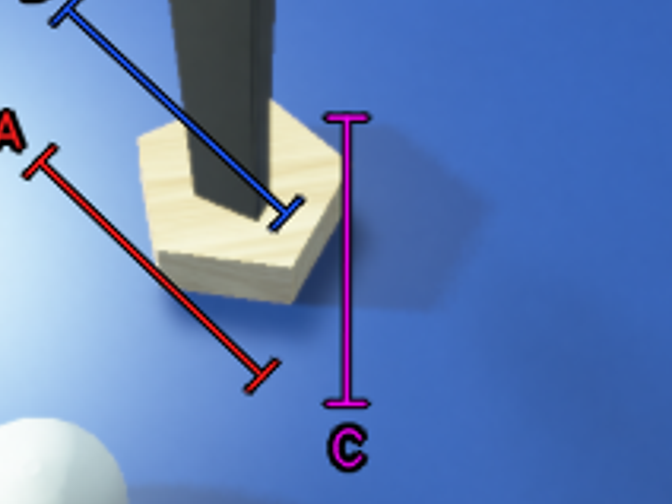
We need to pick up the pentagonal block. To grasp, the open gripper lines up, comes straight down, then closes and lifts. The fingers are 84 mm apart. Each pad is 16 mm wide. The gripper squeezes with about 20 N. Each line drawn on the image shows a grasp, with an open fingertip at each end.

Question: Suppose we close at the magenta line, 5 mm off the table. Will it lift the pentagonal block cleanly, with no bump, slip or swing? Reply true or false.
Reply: false
